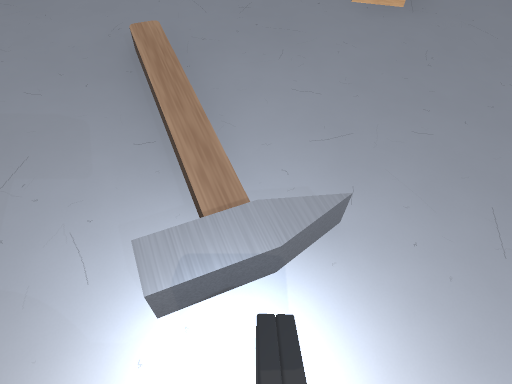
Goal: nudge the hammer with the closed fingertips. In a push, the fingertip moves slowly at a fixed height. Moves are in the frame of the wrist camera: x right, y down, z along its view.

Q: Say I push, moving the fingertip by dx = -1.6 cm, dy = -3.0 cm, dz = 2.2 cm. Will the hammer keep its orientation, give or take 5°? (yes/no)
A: yes

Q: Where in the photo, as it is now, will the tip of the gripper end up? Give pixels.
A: (232, 233)

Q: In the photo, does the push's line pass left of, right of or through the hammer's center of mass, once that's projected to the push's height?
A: Through it
